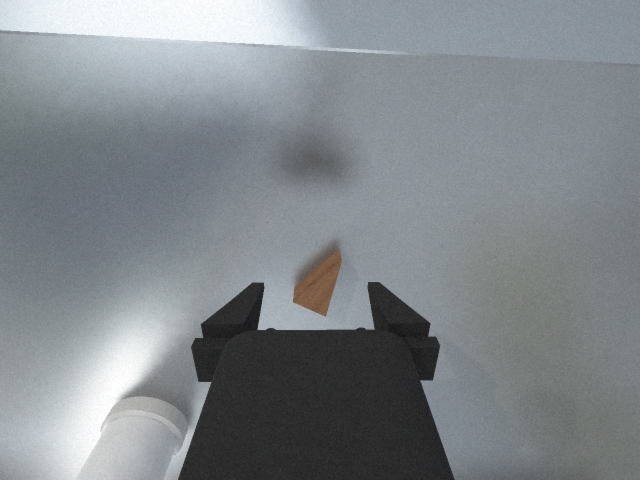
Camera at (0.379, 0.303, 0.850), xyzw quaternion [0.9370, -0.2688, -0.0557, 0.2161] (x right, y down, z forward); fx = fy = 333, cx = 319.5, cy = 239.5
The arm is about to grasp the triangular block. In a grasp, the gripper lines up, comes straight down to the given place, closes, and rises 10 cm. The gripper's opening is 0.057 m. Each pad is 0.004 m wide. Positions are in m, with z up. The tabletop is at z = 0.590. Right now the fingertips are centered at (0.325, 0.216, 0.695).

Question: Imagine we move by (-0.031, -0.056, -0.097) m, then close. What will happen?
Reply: It's held firmly, and lifts cleanly.

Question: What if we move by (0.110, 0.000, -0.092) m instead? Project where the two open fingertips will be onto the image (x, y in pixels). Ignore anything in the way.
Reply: (405, 145) and (483, 146)

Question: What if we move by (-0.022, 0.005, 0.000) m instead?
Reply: (226, 297) and (328, 296)
